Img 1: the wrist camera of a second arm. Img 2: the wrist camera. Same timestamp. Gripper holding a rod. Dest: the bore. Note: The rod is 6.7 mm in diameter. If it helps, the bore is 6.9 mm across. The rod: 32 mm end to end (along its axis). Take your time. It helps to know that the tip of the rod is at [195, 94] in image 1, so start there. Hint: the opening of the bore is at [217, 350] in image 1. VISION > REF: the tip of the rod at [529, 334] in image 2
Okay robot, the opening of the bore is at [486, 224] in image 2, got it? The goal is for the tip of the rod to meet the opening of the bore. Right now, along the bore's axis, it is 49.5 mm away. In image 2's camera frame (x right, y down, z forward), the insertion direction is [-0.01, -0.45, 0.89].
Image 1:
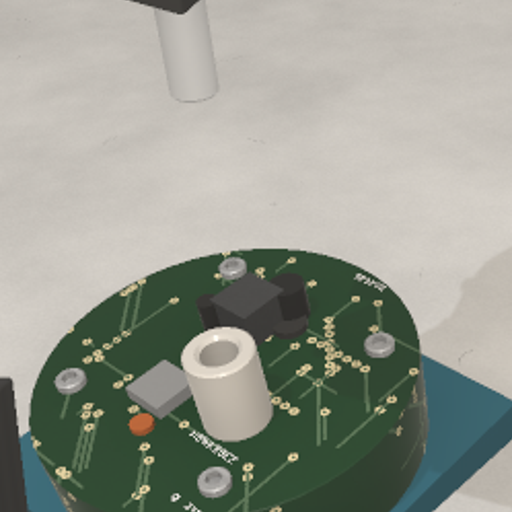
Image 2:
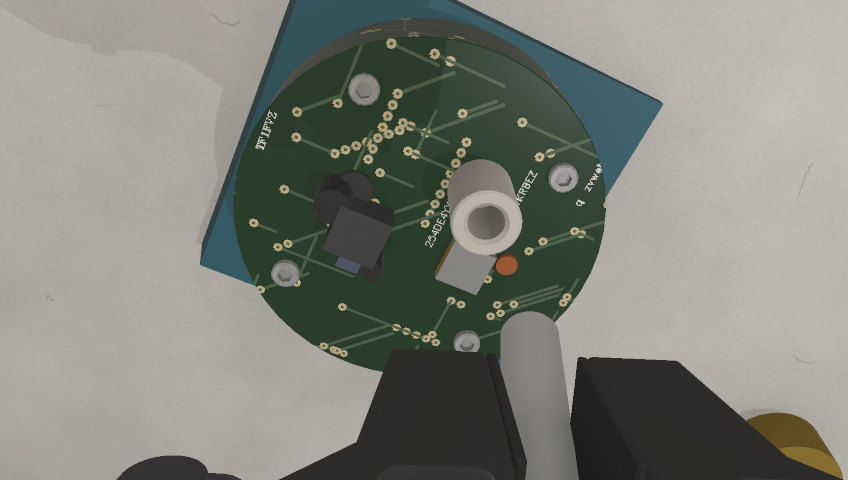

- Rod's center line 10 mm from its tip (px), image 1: [182, 20]
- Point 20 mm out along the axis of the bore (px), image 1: [189, 258]
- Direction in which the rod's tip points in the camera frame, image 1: [0.03, 0.78, 0.62]
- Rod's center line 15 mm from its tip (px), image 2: [534, 416]
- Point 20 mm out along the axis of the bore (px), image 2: [497, 278]
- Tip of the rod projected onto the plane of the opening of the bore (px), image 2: [491, 176]
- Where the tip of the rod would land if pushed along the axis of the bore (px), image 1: [265, 358]
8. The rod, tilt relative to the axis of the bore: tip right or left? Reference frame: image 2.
Right
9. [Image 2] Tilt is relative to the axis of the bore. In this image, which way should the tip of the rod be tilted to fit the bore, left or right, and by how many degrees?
Left, 5 degrees
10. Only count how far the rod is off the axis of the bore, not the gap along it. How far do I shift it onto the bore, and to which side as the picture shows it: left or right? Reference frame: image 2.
3 mm to the left
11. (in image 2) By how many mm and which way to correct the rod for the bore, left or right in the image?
3 mm left
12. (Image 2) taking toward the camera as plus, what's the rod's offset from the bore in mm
+9 mm
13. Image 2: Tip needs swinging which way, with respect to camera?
Toward the camera.
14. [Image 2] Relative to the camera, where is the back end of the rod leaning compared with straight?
Toward the camera
